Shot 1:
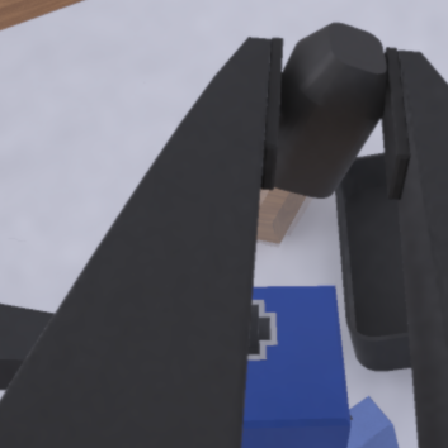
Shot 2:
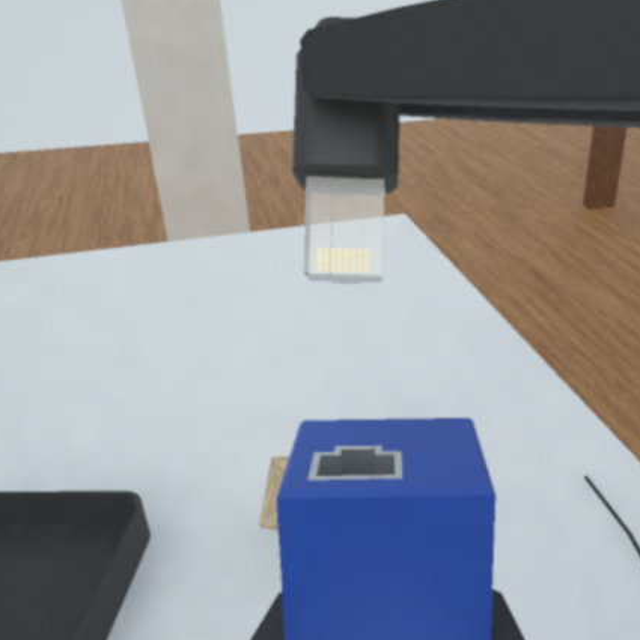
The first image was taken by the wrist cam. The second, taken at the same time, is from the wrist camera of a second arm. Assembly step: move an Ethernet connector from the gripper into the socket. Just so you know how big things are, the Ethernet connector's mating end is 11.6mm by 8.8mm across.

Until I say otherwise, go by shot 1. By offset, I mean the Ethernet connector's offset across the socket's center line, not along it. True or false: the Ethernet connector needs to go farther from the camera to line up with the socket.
False

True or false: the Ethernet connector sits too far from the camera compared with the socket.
True

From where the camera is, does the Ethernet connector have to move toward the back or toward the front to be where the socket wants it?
front

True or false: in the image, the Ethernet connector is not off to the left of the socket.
True

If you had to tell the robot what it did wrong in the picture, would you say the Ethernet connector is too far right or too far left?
I'd say it's too far right.

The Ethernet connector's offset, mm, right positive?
3 mm

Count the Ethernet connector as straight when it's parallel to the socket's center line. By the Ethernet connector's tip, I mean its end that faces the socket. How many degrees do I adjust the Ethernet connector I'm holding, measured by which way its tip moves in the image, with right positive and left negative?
20°

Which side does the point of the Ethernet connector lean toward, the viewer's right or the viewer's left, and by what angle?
The viewer's left, 20°
